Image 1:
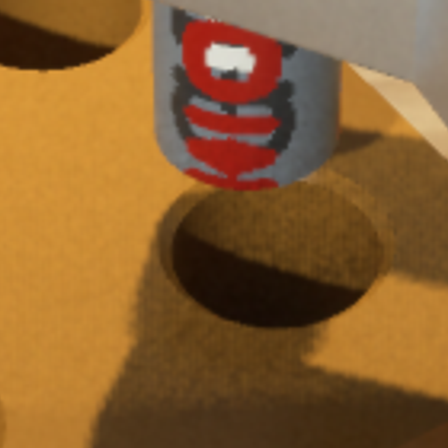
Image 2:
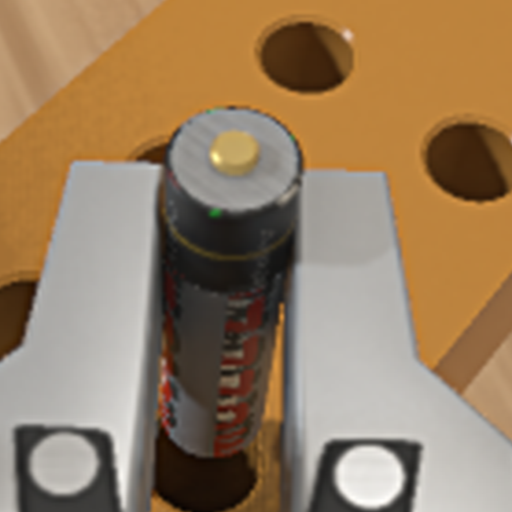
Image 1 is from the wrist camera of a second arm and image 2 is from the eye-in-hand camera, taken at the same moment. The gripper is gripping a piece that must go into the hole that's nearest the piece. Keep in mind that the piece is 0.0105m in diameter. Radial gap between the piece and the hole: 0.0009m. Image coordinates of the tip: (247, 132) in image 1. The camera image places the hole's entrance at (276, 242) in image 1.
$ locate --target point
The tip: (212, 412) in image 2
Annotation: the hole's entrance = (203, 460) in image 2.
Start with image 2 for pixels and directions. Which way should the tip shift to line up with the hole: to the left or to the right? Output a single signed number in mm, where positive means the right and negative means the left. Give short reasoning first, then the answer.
Tip at (212, 412), hole at (203, 460)
Gap along the axis ≈ 7.6 mm
Pushed straight in, it lands at (211, 442)
Its miss has a component of 7.1 px to the right
Scale that way ≈ 9.42 px/mm
Offset = 7.1 / 9.42 = 0.8 mm
=> -0.8
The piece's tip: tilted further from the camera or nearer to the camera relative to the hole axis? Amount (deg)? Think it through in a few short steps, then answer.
Tip at (212, 412)
30 mm back along its center line: (226, 257)
If it were straight, that would be at (217, 259)
The difference has a component of 2.6 px further from the camera
At about 10.16 px/mm, that's 2.6 / 10.16 = 0.3 mm
Its top leans asin(0.3 / 30) = 1° that way, so its tip points nearer to the camera
=> nearer, 1°
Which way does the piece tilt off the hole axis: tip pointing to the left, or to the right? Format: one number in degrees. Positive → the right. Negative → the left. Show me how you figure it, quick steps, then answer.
Tip at (212, 412)
30 mm back along its center line: (226, 257)
If it were straight, that would be at (217, 259)
The difference has a component of 8.7 px to the right
At about 12.04 px/mm, that's 8.7 / 12.04 = 0.7 mm
Its top leans asin(0.7 / 30) = 1° that way, so its tip points to the left
=> -1
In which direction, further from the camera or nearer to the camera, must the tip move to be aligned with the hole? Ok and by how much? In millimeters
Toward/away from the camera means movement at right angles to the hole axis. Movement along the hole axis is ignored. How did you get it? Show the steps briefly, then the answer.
Image 2: tip at (212, 412), hole at (203, 460)
Image 1: tip at (247, 132), hole at (276, 242)
Let g be the gap along the axis, d the offset away from image 2's camera, and s the offset to the right in image 2
s ≈ 0.8 mm
In image 2 it looks 4.9 mm out along the axis: 0.39 g + 0.92 d - 0.01 s = 4.9
In image 1 it looks 6.2 mm out along the axis: 0.7 g + 0.2 d + 0.69 s = 6.2
Solving: g = 7.4 mm, d = 2.2 mm
=> nearer, 2.2 mm
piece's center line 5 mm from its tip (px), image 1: (247, 66)
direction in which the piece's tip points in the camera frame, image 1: [-0.07, 0.74, 0.67]
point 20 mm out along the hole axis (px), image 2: (205, 376)
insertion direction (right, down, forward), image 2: [0.02, 0.60, 0.80]
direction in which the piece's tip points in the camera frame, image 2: [0.00, 0.61, 0.80]
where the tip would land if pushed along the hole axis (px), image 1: (246, 226)
